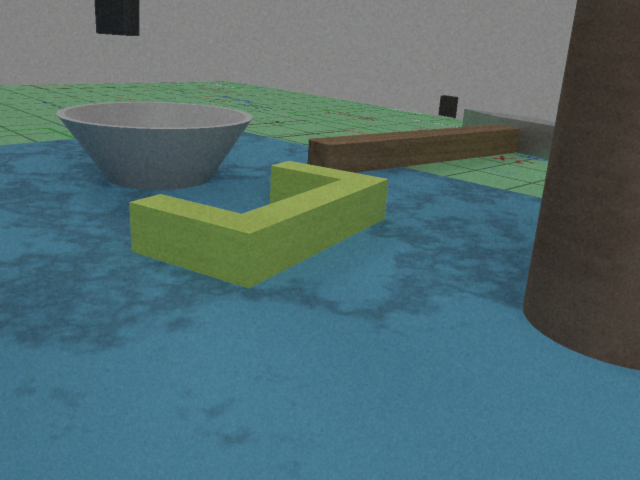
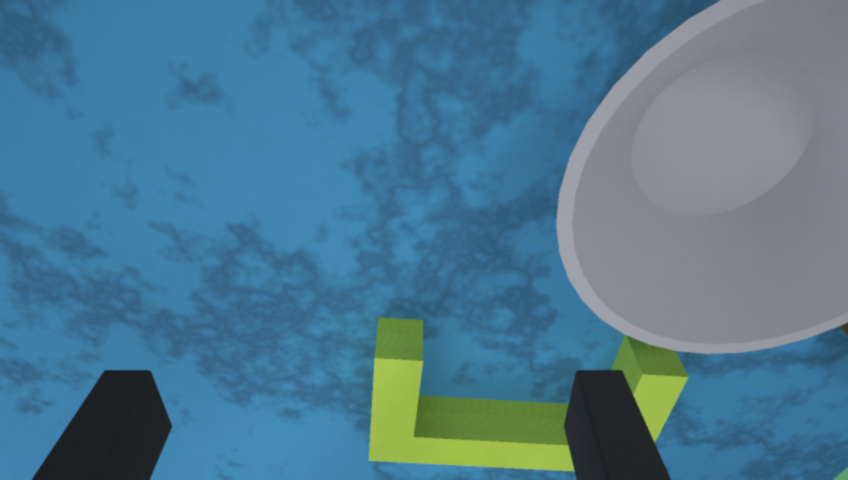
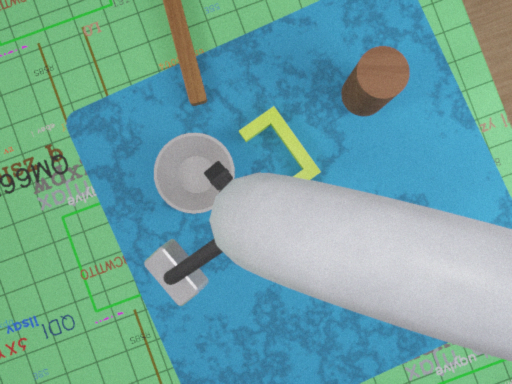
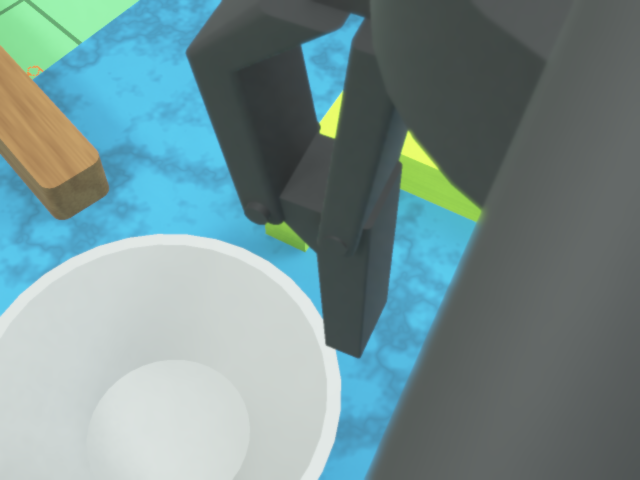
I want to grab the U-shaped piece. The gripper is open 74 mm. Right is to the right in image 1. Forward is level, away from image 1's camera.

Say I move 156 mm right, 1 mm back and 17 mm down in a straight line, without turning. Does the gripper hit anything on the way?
No
